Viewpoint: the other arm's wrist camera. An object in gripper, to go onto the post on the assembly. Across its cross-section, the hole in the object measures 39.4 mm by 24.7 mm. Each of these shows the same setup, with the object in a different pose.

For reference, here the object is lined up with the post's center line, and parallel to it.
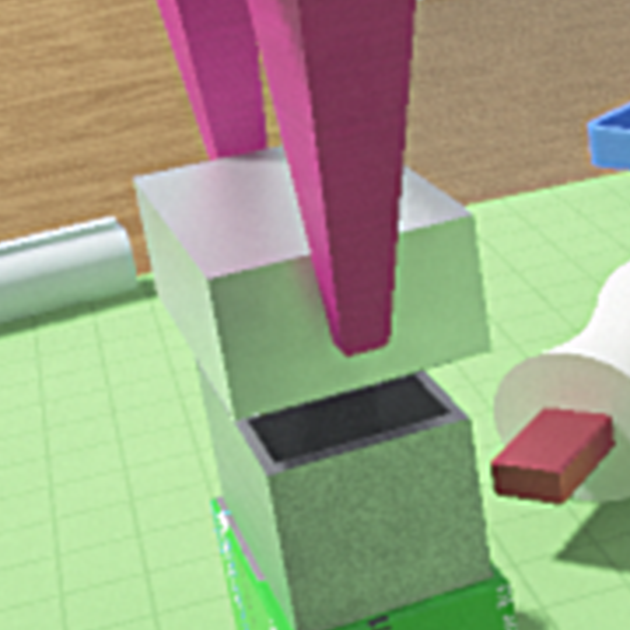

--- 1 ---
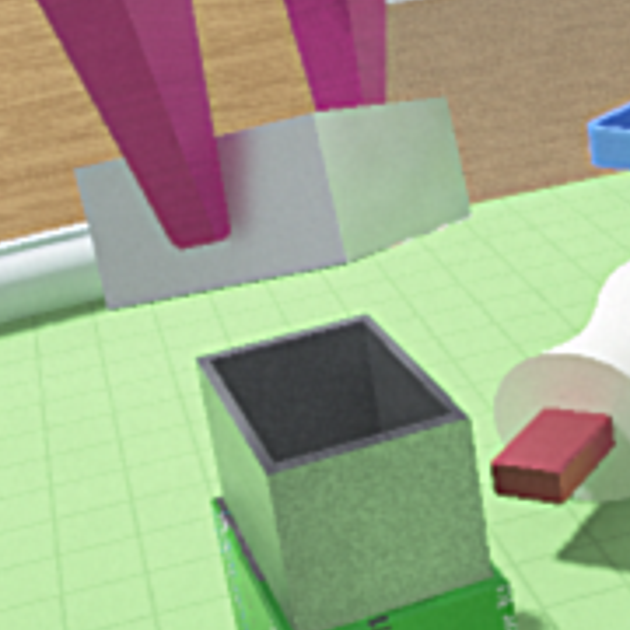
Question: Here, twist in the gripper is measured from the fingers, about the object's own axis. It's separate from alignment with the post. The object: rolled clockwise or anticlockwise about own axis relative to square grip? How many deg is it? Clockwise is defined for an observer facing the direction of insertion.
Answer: 0 degrees
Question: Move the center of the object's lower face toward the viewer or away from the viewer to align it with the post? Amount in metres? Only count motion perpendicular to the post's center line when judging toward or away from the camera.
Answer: toward, 0.0044 m
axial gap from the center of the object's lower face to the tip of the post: 0.0144 m

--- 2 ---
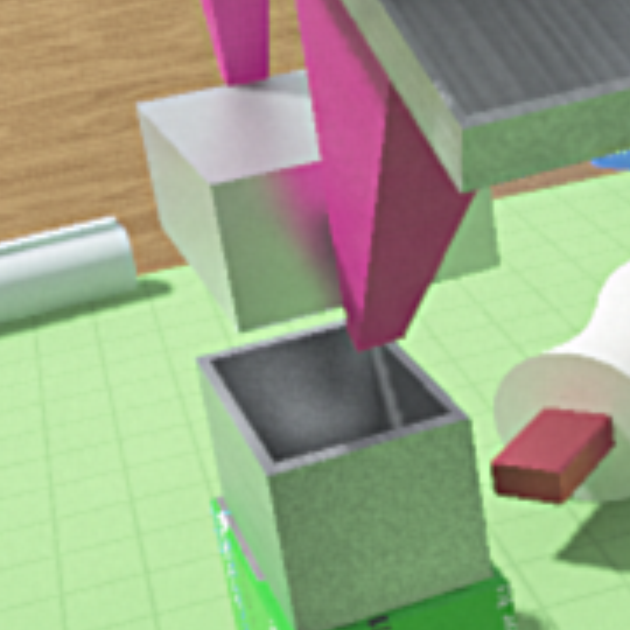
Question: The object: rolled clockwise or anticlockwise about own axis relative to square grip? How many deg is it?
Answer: 0 degrees
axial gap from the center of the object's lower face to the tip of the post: 0.0176 m

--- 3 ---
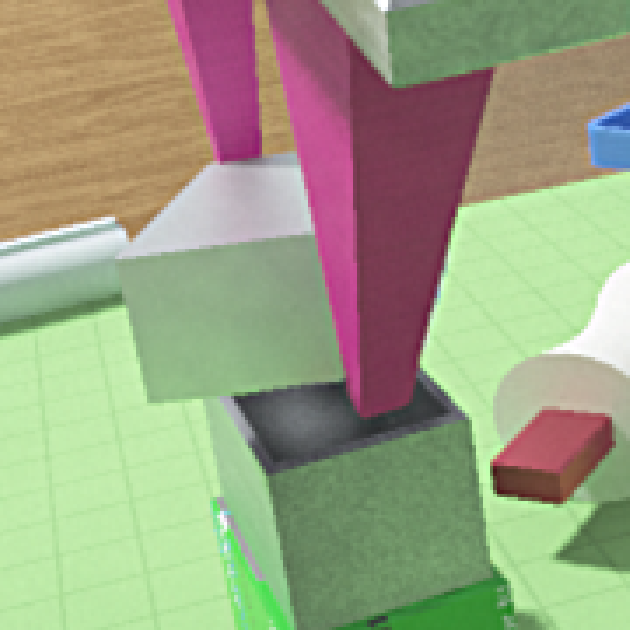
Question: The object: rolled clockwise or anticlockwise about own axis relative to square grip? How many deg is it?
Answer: clockwise, 24 degrees
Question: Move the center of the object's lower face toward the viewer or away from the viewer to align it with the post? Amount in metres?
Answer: away, 0.0030 m
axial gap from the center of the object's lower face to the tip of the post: 0.0094 m

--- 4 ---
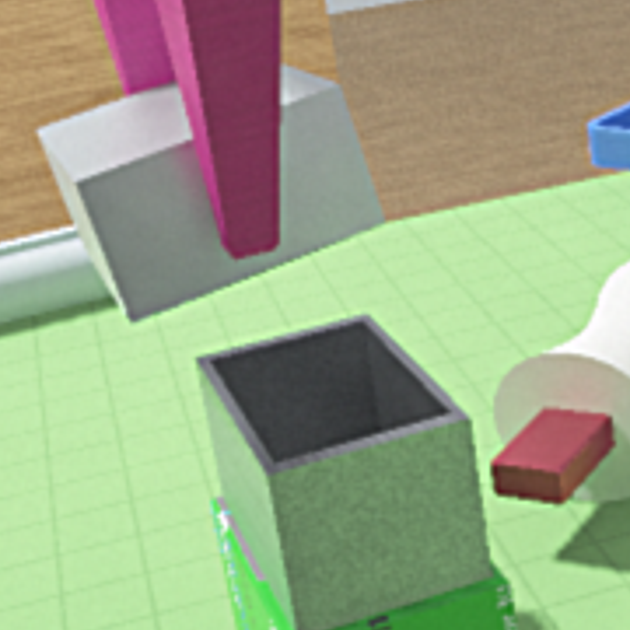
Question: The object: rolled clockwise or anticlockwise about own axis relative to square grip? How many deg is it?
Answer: 0 degrees
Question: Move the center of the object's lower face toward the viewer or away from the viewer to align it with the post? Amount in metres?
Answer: toward, 0.0048 m
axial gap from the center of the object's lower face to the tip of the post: 0.0192 m

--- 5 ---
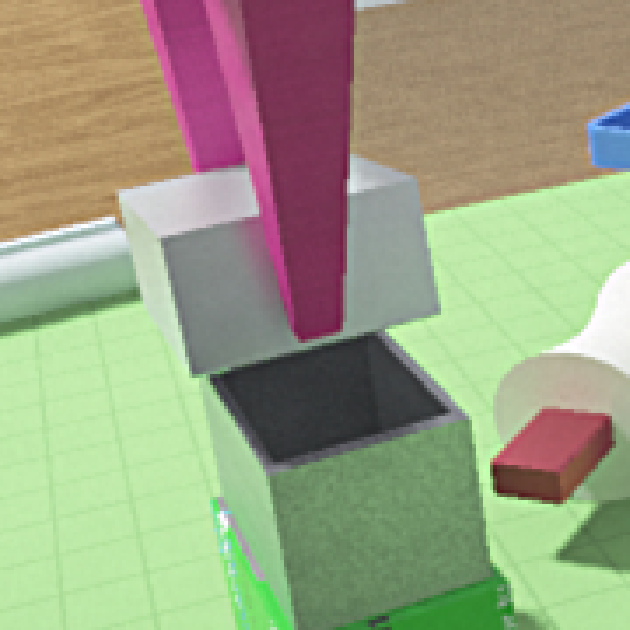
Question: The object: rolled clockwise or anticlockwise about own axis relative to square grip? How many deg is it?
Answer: 0 degrees
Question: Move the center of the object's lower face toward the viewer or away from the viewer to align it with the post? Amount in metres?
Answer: toward, 0.0092 m
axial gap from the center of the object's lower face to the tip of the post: 0.0069 m

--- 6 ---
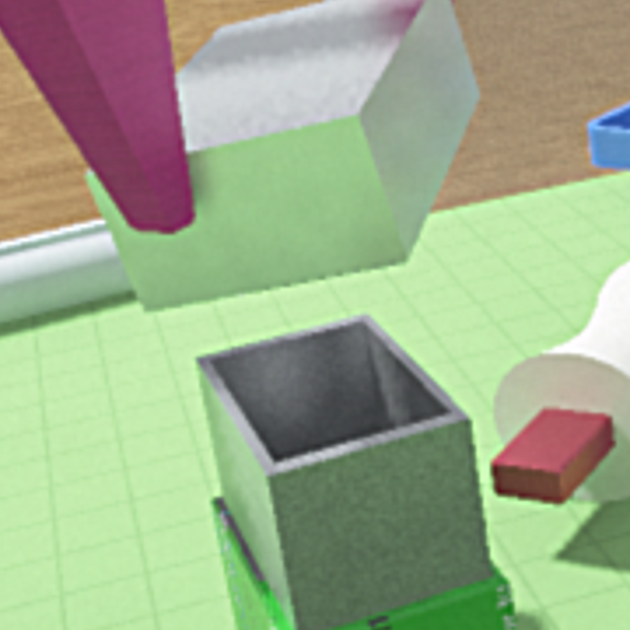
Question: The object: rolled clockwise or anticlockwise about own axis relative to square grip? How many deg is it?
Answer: anticlockwise, 16 degrees
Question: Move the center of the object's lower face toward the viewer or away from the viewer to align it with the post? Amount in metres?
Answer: away, 0.0055 m
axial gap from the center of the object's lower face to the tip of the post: 0.0250 m

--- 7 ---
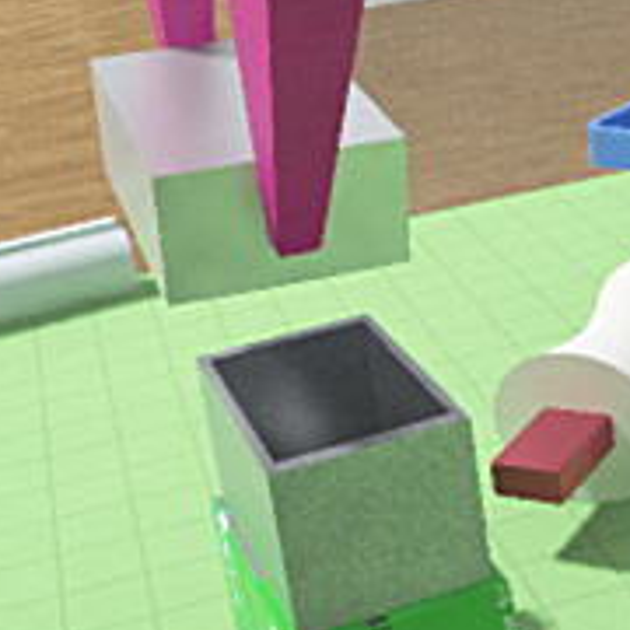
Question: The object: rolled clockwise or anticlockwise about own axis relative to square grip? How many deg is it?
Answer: clockwise, 1 degree
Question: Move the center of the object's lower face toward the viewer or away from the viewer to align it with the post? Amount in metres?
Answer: toward, 0.0188 m
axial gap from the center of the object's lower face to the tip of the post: 0.0171 m
